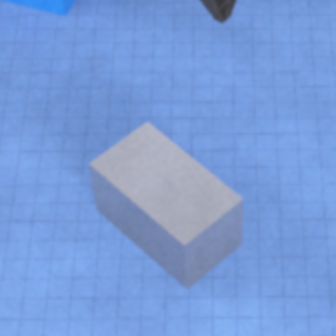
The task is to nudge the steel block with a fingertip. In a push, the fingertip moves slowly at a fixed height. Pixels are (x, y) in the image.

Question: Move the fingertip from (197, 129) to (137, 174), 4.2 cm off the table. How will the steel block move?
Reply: It slides, and turns counterclockwise by about 35° (seen from above).

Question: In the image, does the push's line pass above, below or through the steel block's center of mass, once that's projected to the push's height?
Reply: Above it

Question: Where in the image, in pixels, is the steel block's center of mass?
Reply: (167, 204)
